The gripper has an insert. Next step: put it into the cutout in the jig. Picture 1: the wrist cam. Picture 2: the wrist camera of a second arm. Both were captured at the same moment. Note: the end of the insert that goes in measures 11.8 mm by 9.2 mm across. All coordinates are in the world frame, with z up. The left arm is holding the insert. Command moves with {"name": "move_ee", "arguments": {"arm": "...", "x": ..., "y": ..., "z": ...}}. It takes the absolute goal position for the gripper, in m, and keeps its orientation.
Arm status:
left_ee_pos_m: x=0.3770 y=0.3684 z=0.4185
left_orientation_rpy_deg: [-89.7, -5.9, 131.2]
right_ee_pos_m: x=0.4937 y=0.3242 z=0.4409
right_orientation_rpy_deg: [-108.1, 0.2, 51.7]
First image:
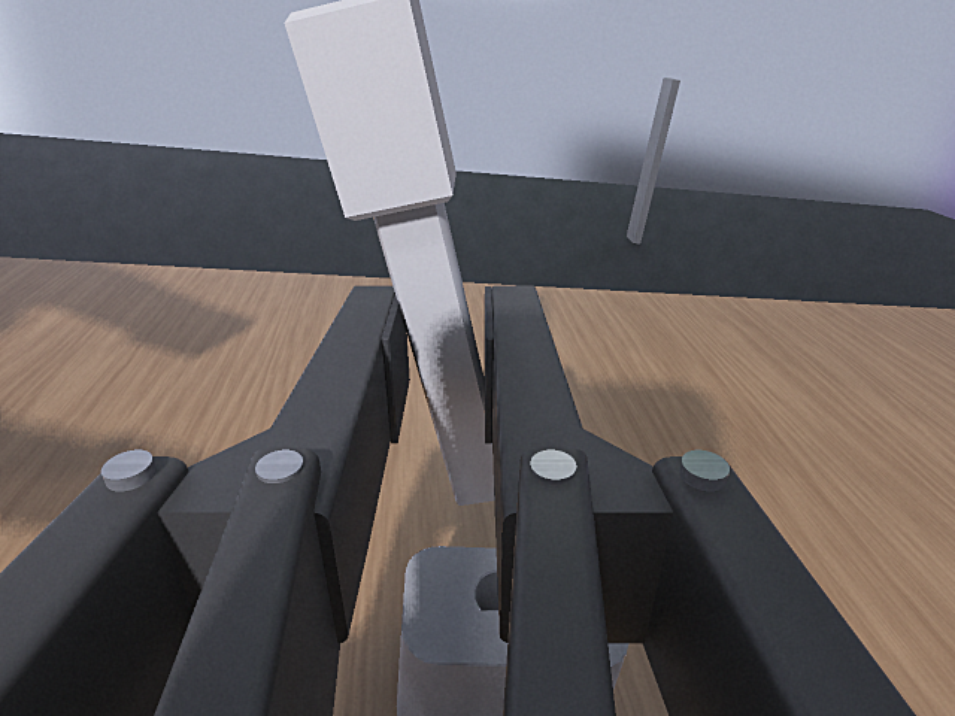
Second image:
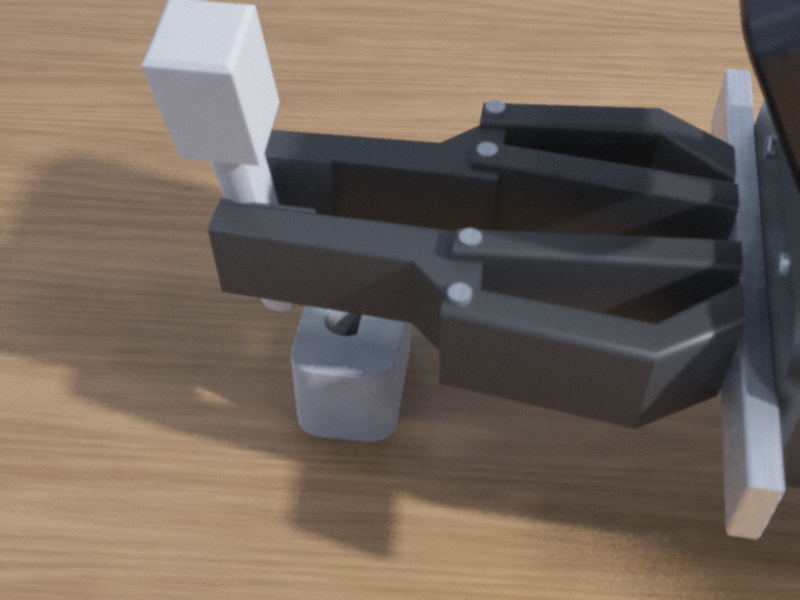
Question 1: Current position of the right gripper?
x=0.4937 y=0.3242 z=0.4409
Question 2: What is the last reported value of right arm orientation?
[-108.1, 0.2, 51.7]
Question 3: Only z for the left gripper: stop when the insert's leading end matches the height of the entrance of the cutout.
{"name": "move_ee", "arguments": {"arm": "left", "x": 0.3770, "y": 0.3684, "z": 0.4053}}
